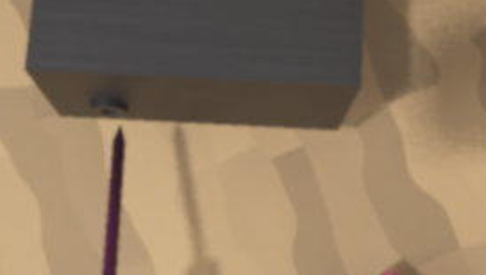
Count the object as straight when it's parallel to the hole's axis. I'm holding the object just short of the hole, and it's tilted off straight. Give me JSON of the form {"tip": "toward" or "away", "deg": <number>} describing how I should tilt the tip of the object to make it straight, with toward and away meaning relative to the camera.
{"tip": "toward", "deg": 19}
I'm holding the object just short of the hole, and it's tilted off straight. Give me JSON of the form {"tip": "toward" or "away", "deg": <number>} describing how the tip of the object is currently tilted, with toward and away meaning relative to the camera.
{"tip": "away", "deg": 19}
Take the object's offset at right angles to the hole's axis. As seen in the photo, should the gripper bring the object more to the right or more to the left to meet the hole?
It should bring it more to the left.
